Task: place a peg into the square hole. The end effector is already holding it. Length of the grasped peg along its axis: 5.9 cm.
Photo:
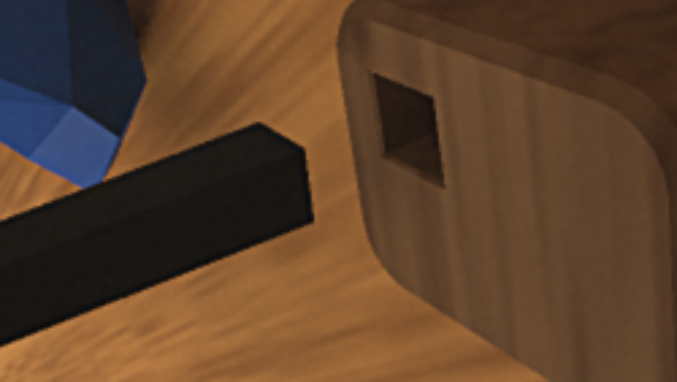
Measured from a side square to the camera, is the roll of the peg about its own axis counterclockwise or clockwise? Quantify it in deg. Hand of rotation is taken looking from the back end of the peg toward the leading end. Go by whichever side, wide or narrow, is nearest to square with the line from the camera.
clockwise, 31°
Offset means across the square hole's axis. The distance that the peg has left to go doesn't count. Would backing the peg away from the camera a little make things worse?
Yes
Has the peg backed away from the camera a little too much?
Yes
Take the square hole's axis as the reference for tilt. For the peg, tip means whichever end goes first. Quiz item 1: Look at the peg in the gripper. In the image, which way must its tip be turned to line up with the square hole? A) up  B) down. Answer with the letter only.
A
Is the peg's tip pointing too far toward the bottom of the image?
Yes
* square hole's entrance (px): [405, 128]
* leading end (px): [286, 171]
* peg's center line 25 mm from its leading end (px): [49, 263]
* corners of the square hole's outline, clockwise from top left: [370, 73], [431, 99], [442, 185], [382, 155]
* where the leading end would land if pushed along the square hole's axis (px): [346, 144]
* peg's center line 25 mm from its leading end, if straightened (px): [53, 273]
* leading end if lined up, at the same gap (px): [340, 157]
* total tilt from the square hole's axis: 2°
